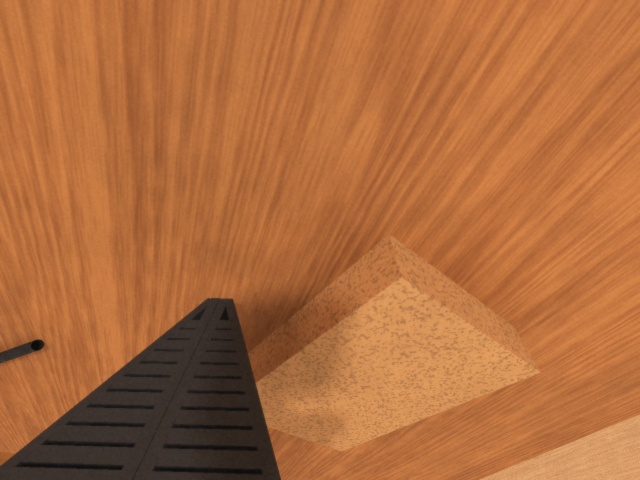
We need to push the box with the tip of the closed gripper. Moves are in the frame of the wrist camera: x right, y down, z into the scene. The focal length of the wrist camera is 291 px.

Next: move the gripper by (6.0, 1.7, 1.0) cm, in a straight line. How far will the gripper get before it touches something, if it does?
About 2.3 cm

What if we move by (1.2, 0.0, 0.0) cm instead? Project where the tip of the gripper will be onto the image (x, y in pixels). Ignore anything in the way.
(252, 306)
